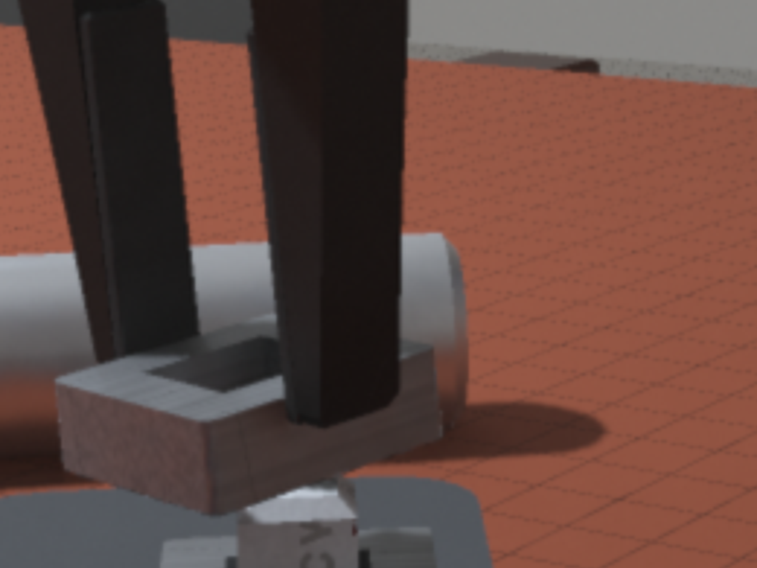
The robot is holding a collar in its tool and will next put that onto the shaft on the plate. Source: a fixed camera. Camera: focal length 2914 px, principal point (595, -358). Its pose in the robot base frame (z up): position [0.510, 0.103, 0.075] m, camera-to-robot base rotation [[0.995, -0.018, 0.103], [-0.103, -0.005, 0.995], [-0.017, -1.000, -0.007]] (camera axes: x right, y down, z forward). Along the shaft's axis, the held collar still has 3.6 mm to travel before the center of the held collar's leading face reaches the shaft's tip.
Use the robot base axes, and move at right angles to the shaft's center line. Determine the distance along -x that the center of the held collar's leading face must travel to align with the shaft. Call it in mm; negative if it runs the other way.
-4.1
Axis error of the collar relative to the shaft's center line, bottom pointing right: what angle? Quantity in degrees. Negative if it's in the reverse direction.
5
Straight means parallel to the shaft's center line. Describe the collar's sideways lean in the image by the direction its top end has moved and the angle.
Left, 5°
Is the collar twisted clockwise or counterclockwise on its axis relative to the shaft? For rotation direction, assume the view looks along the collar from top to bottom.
Counterclockwise
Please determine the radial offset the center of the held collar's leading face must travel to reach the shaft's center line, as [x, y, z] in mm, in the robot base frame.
[4.1, 1.4, 0.0]
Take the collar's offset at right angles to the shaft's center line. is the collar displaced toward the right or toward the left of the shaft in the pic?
toward the left
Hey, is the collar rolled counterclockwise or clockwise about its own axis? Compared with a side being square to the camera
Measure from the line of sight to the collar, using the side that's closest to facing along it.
Counterclockwise
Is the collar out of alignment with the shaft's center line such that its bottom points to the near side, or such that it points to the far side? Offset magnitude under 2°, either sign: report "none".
none
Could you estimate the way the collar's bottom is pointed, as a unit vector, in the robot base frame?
[0.09, 0.01, -1.00]
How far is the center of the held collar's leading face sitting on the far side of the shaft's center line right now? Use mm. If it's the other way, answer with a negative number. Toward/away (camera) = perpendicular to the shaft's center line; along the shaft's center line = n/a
-1.4
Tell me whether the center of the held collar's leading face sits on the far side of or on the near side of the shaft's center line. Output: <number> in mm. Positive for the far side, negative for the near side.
-1.4
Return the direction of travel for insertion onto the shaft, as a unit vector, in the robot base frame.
[0.00, 0.00, -1.00]
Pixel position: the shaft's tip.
(296, 485)
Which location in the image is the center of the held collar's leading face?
(253, 454)
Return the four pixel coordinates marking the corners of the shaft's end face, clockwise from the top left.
(256, 475), (336, 471), (337, 495), (255, 499)
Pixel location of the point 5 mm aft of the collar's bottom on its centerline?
(247, 402)
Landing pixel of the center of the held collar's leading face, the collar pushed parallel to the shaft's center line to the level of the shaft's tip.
(253, 491)
